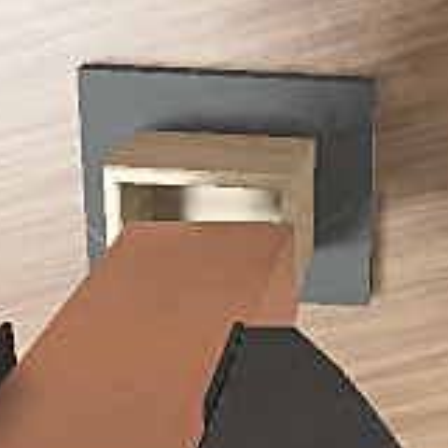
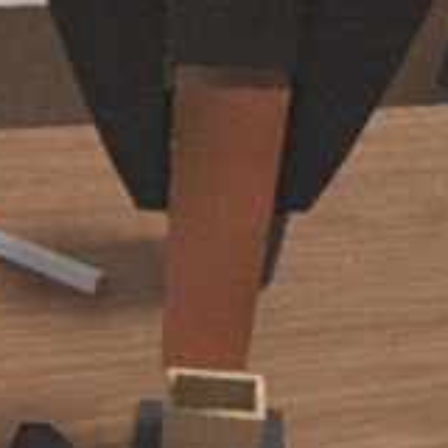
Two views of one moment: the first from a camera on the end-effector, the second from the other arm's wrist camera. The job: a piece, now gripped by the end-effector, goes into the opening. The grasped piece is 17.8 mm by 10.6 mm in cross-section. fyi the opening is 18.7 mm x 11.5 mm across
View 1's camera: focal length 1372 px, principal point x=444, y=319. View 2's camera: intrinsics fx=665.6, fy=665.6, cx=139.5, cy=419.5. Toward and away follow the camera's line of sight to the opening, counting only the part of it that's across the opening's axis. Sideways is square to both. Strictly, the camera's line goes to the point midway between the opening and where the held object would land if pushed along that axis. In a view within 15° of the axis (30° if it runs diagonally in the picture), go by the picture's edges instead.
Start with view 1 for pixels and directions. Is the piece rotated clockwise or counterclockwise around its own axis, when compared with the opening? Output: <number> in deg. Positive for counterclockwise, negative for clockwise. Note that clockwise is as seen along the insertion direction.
+2

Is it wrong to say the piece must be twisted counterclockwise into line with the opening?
Yes

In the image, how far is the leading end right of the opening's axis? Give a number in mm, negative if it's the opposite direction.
+3

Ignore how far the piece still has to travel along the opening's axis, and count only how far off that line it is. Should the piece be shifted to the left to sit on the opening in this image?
Yes

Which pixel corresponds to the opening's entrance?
x=200, y=234

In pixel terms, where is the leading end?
x=214, y=267

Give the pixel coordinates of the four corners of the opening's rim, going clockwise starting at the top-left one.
x=118, y=182, x=280, y=191, x=281, y=284, x=123, y=276

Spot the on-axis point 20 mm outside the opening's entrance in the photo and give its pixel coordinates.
x=162, y=296

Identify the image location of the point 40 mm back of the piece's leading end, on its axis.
x=123, y=434

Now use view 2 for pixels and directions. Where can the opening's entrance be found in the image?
x=215, y=391

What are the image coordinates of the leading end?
x=203, y=354

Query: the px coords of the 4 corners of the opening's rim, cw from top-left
x=175, y=372, x=256, y=379, x=257, y=412, x=172, y=405

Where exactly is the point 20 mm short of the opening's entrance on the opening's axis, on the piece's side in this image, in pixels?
x=224, y=318

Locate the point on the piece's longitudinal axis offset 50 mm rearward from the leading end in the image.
x=227, y=112

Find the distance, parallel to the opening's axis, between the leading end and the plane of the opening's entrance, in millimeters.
10 mm

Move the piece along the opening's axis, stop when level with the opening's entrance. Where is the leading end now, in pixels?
x=199, y=390

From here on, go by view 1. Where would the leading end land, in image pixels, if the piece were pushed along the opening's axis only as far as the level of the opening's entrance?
x=231, y=237

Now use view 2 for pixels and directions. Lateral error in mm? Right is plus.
-4 mm
